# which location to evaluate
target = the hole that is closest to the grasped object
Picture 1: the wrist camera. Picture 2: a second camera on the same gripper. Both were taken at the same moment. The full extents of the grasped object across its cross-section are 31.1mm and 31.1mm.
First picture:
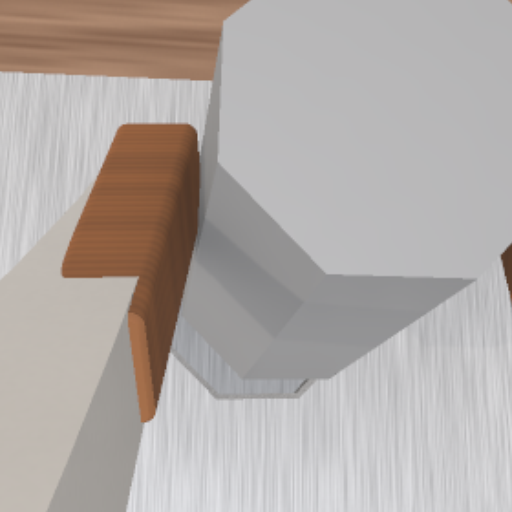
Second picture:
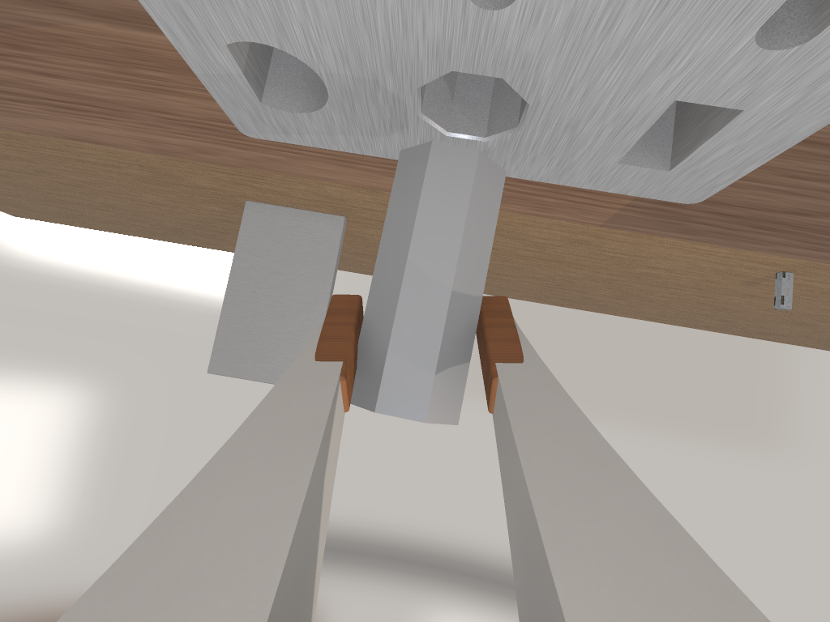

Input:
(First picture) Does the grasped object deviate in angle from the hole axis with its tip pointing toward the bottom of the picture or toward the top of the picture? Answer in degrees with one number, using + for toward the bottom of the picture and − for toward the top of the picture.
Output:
+1
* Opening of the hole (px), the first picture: [259, 299]
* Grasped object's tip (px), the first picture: [286, 276]
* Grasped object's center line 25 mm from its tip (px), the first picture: [312, 236]
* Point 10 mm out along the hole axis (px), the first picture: [263, 289]
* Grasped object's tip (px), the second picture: [451, 170]
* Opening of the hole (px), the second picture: [470, 110]
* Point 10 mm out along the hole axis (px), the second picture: [465, 140]
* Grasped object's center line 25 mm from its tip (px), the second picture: [435, 249]
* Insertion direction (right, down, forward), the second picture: [0.16, -0.98, 0.13]
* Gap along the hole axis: 20 mm
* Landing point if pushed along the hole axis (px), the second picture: [461, 109]
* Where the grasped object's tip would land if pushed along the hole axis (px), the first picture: [275, 298]
